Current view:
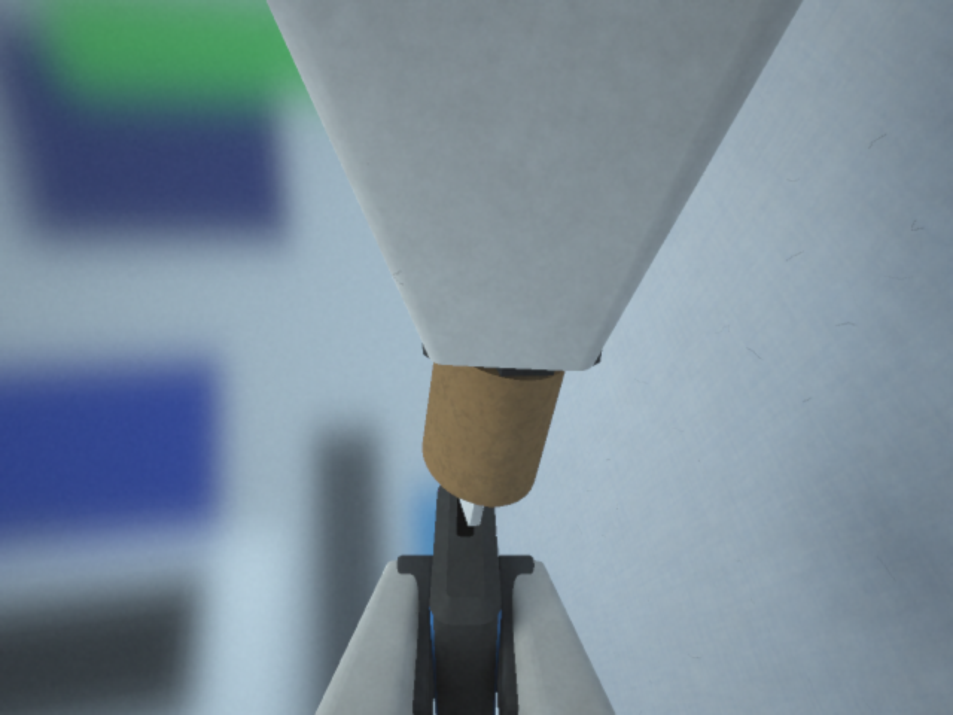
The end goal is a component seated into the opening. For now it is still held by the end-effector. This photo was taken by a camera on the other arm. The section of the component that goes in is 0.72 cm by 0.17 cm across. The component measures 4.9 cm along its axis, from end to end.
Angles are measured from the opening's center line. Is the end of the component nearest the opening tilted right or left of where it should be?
left
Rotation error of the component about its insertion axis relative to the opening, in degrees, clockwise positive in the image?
-15
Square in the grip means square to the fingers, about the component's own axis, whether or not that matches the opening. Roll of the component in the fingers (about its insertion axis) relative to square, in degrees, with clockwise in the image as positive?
-21°
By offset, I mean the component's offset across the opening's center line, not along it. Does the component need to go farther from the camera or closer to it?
Farther from the camera, by 1.7 mm.
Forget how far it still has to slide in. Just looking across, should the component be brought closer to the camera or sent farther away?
farther away
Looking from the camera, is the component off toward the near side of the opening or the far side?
Near side
